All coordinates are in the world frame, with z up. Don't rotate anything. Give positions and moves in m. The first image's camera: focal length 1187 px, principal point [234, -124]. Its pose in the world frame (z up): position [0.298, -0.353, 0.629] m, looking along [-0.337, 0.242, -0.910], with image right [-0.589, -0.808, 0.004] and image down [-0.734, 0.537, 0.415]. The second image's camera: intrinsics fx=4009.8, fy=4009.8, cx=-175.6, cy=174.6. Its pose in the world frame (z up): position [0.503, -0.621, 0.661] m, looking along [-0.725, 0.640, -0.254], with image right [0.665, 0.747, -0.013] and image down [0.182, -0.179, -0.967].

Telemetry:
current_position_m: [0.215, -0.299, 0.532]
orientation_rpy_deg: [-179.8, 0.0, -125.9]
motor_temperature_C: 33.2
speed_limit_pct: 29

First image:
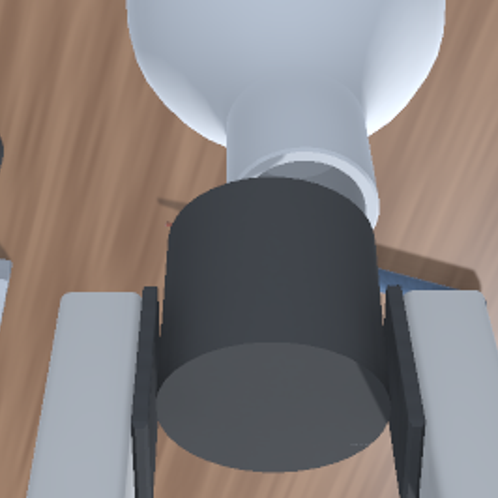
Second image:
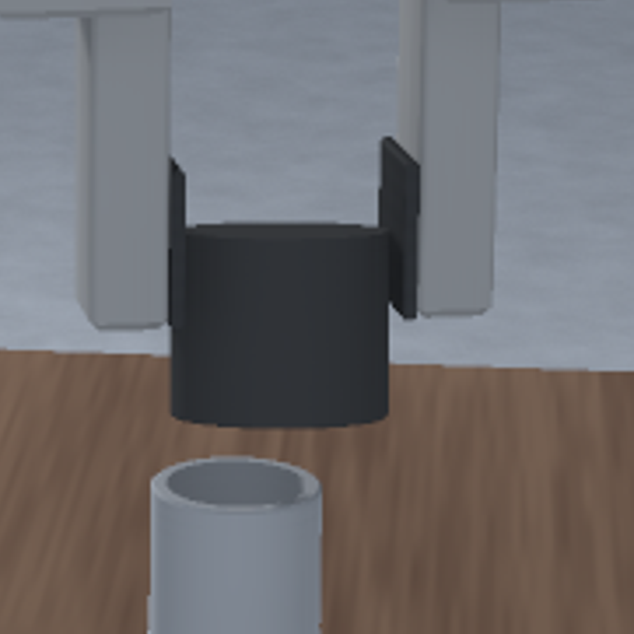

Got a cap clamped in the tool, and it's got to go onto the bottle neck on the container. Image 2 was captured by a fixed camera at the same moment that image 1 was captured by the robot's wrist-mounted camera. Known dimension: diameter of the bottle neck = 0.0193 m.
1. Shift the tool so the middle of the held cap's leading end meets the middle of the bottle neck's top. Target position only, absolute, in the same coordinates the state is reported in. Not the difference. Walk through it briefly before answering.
Now at [0.215, -0.299, 0.532]
Move by [-0.005, -0.002, -0.009]
x: 0.215 - 0.005 = 0.210
y: -0.299 - 0.002 = -0.301
z: 0.532 - 0.009 = 0.523
Final answer: [0.210, -0.301, 0.523]

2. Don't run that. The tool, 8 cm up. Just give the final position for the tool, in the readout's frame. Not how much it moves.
[0.215, -0.299, 0.612]
